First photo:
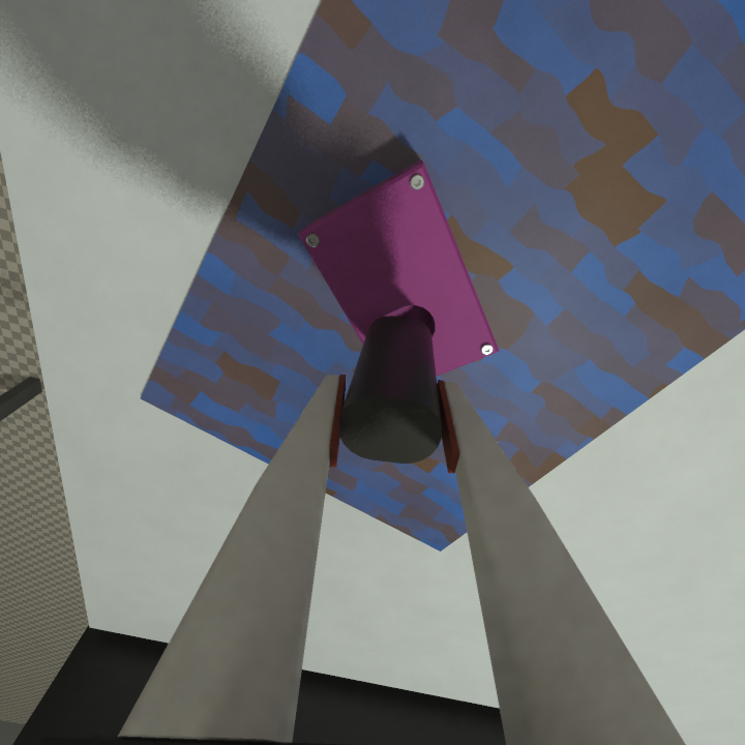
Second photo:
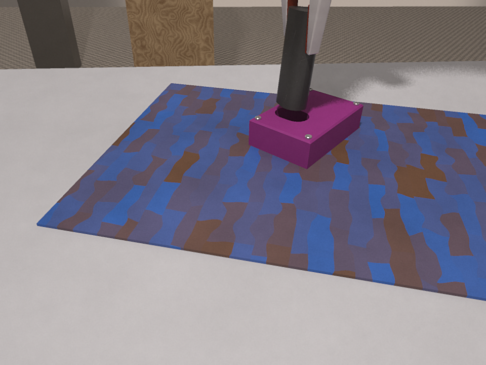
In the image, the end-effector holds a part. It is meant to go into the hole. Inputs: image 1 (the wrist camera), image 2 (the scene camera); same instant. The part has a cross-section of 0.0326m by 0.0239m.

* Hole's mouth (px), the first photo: (403, 330)
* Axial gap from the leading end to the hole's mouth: 9.1 mm
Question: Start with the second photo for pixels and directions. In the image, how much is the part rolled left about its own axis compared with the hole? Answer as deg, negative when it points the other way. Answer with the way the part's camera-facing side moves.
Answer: +31
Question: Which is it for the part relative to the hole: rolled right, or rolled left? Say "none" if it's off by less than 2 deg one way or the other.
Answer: Left
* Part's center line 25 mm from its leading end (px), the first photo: (396, 360)
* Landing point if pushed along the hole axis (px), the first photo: (399, 331)
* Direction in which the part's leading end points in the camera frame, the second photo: [-0.09, 0.86, 0.51]
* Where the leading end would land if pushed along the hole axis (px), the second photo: (290, 113)
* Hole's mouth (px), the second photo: (292, 114)
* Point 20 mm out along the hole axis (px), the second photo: (294, 93)
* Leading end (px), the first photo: (399, 339)
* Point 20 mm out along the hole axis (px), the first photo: (404, 348)
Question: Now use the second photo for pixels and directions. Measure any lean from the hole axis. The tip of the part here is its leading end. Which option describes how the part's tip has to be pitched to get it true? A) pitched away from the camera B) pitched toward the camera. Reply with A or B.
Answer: A
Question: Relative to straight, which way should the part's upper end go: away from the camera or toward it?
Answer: Its upper end should go toward the camera.
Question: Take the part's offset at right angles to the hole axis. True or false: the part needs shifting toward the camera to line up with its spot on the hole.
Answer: True
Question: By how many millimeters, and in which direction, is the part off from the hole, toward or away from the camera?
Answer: 1.8 mm away from the camera
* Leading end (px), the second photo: (291, 104)
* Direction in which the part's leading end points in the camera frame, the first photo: [0.10, -0.44, 0.89]
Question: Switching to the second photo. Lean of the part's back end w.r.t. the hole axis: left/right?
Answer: Right
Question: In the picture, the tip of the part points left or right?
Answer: left
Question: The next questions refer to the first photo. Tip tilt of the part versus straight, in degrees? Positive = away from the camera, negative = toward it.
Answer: +5°
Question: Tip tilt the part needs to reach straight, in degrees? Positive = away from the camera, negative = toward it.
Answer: -5°
